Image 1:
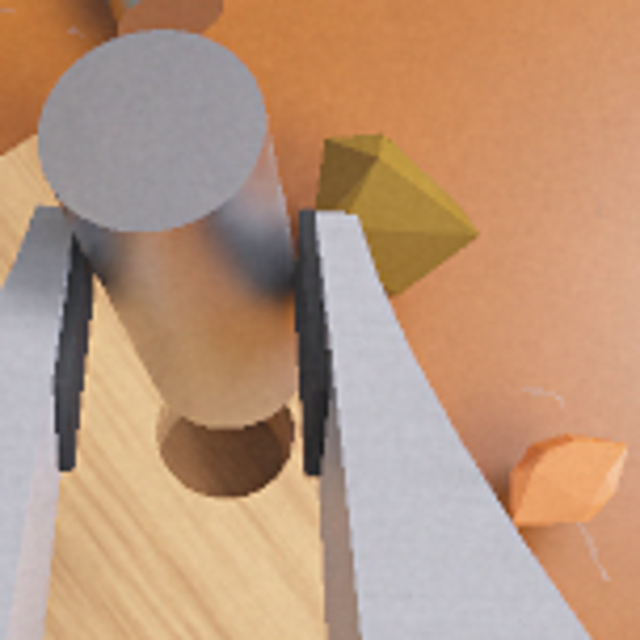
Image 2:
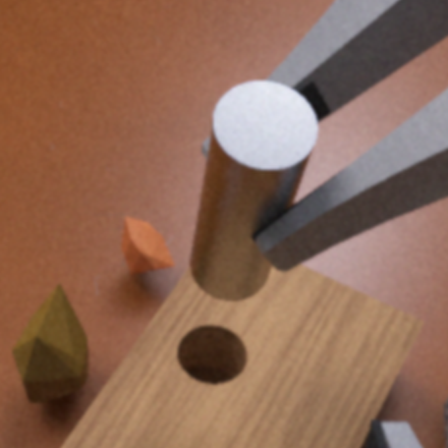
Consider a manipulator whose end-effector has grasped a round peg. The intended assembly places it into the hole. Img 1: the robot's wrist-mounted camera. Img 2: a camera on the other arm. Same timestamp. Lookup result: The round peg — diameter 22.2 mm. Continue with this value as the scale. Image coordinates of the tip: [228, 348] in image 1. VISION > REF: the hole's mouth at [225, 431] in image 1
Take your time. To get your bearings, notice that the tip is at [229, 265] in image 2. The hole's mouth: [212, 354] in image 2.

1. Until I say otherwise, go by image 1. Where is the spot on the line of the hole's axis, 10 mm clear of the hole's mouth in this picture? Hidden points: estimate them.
[227, 416]
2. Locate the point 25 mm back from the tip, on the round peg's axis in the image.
[202, 273]
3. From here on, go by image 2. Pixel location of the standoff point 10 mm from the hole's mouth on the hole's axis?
[215, 336]
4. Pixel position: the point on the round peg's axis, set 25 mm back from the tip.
[242, 215]
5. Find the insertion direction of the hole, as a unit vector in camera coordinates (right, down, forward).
[-0.07, 0.48, 0.88]
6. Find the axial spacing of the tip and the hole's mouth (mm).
45.8 mm
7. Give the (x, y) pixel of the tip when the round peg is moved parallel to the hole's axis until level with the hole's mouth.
[213, 356]
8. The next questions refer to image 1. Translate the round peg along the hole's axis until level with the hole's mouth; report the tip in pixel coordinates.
[219, 431]
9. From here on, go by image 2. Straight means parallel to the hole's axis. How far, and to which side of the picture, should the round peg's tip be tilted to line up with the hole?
2° to the right
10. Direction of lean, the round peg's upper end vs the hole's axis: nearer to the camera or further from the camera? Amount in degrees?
nearer, 9°
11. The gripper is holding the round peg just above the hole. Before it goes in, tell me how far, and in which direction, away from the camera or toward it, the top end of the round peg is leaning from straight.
9 degrees, toward the camera
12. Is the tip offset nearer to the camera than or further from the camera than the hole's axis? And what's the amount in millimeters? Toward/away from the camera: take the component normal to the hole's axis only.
nearer, 0.8 mm
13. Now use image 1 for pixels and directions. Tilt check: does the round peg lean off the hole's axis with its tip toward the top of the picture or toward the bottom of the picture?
down
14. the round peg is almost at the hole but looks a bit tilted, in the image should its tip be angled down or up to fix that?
its tip should be angled up.
